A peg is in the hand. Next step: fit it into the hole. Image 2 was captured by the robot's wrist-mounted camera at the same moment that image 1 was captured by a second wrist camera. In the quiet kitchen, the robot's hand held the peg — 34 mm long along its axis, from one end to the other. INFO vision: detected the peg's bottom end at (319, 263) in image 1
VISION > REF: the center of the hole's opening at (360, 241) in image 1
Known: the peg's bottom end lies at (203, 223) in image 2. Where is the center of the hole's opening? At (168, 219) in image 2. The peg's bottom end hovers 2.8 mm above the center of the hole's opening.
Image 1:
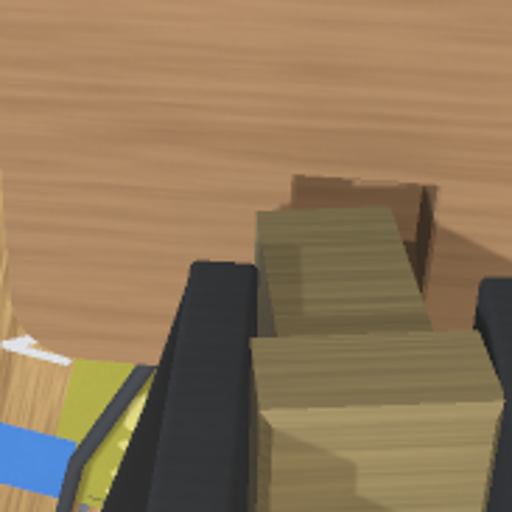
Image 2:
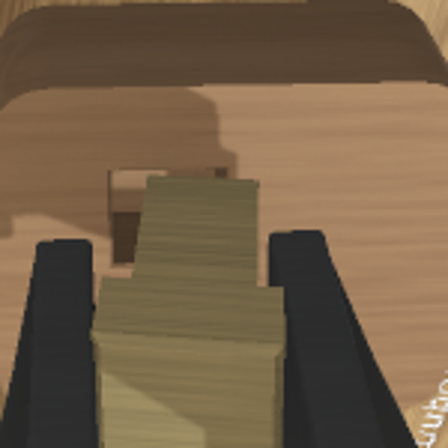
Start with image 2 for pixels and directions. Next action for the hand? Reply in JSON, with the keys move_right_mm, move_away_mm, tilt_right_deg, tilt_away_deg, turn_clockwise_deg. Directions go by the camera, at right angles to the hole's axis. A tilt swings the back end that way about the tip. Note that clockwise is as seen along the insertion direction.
{"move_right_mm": -4.5, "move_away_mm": 0.8, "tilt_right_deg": 9, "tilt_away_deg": 1, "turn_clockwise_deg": 2}
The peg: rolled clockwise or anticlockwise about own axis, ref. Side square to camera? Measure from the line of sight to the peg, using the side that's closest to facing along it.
Anticlockwise
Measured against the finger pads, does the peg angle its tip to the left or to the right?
Right
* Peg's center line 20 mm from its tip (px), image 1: (349, 389)
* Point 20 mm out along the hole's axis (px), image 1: (364, 361)
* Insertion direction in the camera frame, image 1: [0.11, -0.49, 0.87]
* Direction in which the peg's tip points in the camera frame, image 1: [-0.04, -0.49, 0.87]
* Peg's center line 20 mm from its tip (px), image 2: (194, 328)
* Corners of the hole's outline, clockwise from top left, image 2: (111, 172), (226, 170), (223, 264), (111, 266)
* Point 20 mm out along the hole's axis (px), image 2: (180, 322)
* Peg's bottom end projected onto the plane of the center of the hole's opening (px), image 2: (201, 210)
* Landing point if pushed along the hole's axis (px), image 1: (320, 248)
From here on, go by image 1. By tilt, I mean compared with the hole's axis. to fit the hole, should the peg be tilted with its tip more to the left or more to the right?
right
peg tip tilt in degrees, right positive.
-9
